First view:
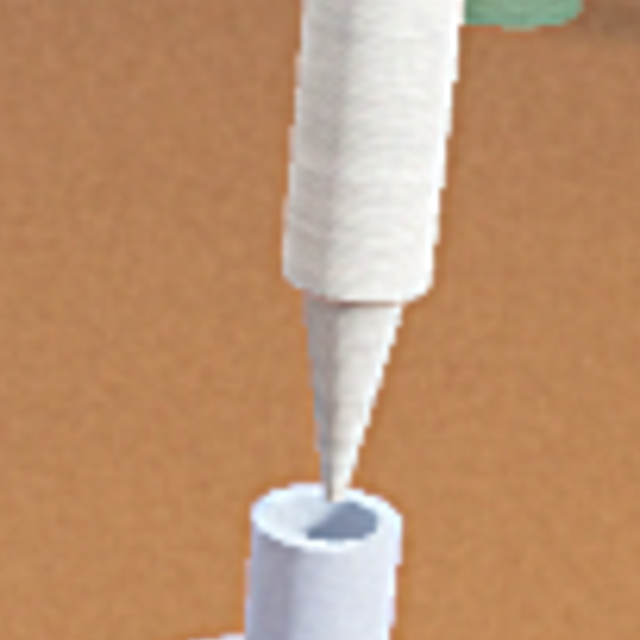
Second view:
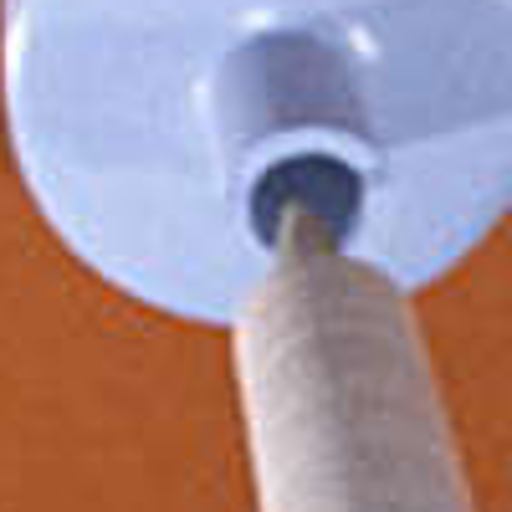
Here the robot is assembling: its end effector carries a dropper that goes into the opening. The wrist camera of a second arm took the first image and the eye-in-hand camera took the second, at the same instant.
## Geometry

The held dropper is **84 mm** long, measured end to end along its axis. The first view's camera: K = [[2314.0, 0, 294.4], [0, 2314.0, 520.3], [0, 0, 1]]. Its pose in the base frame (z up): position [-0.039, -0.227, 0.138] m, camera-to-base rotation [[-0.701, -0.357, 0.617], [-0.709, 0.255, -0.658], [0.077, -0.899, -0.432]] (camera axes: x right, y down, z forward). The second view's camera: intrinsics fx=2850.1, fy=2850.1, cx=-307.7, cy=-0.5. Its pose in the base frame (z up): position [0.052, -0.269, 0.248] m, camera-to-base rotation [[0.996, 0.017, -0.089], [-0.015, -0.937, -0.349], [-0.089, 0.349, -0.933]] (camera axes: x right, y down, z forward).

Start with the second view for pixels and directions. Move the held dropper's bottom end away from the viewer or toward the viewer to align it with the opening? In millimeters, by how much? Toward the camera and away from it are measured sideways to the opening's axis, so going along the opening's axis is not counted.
away, 1.2 mm
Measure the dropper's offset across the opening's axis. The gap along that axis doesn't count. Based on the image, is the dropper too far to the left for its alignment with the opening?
Yes
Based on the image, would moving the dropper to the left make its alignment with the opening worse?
Yes
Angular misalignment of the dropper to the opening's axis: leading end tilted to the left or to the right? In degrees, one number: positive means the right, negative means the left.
1
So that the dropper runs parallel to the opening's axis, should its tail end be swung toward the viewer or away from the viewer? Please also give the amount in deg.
0°
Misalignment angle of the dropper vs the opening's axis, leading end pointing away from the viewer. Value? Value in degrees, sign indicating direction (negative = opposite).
0
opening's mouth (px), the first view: [327, 517]
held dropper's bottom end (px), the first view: [332, 497]
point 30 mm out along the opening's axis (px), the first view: [359, 171]
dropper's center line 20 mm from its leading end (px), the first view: [356, 268]
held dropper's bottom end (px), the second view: [296, 211]
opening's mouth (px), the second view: [309, 207]
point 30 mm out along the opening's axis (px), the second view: [362, 405]
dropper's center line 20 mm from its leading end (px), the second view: [326, 338]
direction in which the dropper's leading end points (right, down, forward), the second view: [0.10, -0.35, 0.93]
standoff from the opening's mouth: 2.6 mm
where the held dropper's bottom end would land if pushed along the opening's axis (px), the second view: [292, 196]
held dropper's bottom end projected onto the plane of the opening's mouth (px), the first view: [330, 525]
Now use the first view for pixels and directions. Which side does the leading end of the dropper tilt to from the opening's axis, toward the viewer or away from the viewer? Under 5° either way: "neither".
neither
